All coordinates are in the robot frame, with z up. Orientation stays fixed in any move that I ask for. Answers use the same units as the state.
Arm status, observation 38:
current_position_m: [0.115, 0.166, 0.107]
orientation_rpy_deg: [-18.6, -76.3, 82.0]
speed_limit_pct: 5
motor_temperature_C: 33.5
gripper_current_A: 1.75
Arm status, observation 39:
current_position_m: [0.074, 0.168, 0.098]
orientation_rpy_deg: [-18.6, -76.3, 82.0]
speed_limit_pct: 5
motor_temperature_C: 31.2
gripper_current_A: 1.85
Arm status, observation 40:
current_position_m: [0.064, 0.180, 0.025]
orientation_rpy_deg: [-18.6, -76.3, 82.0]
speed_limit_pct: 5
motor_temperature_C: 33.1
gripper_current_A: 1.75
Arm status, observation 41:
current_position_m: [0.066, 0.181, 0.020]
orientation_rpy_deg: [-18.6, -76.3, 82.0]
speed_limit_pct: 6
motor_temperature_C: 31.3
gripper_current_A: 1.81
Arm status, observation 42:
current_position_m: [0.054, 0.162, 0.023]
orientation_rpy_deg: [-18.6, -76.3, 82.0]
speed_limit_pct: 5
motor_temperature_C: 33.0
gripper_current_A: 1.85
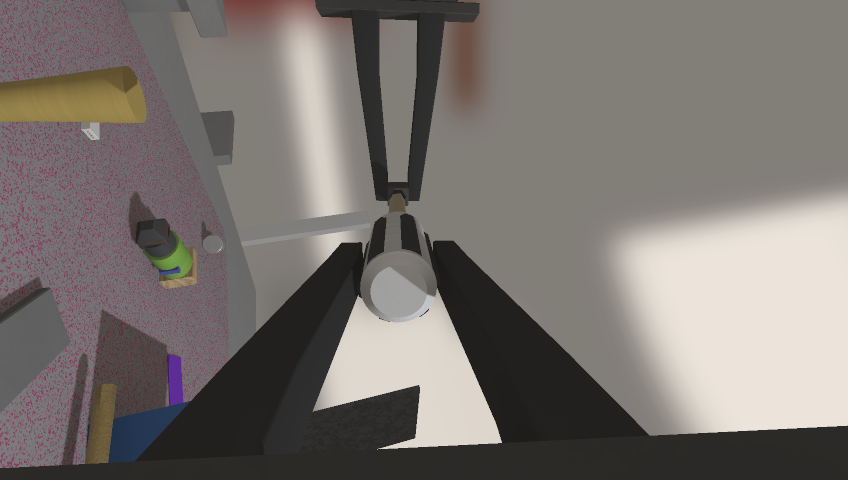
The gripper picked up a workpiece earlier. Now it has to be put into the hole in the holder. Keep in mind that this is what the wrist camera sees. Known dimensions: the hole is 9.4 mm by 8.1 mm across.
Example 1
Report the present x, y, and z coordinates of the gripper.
[0.054, 0.162, 0.023]
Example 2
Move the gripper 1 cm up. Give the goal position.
[0.054, 0.162, 0.033]
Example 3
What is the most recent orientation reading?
[-18.6, -76.3, 82.0]
